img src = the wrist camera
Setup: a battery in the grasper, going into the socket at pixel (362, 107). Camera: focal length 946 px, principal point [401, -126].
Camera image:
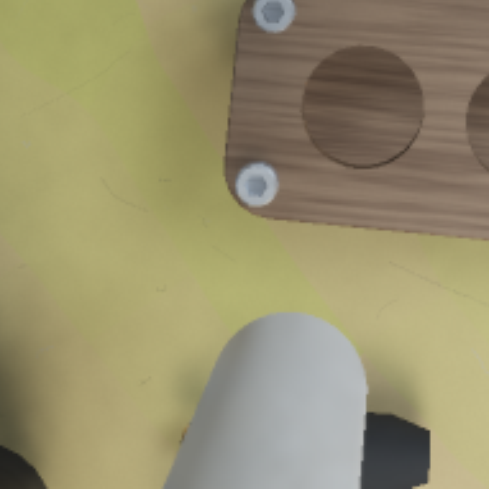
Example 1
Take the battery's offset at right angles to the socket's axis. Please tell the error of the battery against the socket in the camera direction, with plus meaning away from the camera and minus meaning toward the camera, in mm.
+27.0 mm
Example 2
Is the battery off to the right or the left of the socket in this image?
The left
